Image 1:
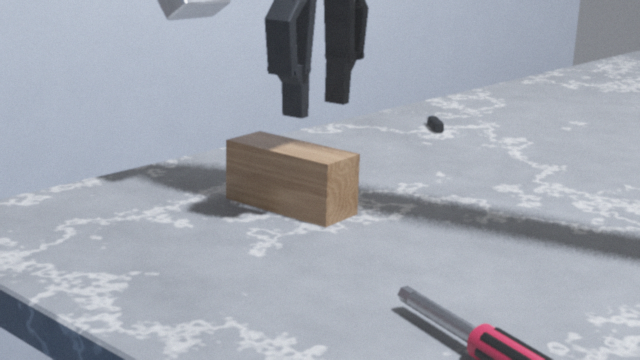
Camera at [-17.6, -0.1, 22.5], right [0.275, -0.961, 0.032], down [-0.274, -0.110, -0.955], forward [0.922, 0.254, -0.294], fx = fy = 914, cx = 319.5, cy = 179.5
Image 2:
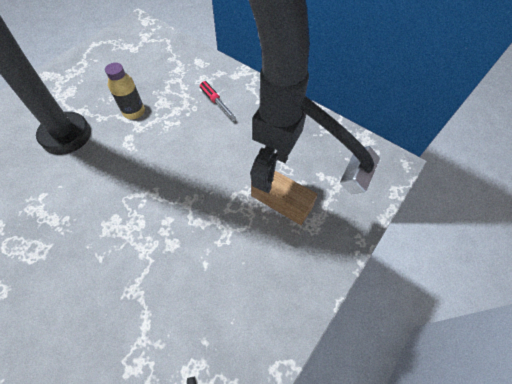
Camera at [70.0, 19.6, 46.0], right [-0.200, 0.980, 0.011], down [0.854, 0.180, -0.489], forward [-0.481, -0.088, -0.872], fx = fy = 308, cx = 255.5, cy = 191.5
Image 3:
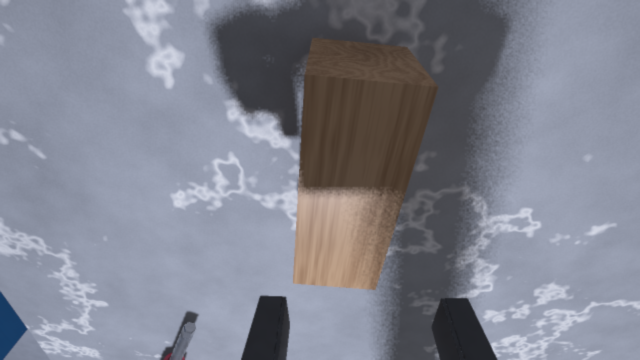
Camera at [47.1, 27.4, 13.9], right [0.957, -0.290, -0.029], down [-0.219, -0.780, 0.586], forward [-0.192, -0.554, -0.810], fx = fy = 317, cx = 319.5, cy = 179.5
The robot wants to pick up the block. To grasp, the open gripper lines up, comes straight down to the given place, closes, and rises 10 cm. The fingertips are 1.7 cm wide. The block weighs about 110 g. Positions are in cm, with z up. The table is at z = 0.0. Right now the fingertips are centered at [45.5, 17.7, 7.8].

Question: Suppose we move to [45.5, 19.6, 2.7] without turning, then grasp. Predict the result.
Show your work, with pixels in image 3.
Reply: Open fingertips: [286, 176] and [400, 176]
Their height above the table: 2.7 cm
Way in: clear.
The fingers overlap it by 2.0 cm from their tips.
Width at the pads: 4.0 cm
Once gripped, the pads press on it about 5° from head-on.
Weight: about 110 g
Center of mass: [346, 172], 0.1 cm horizontally from the middle of where it's gripped
The pads can hold that.
Answer: It's held firmly, and lifts cleanly.
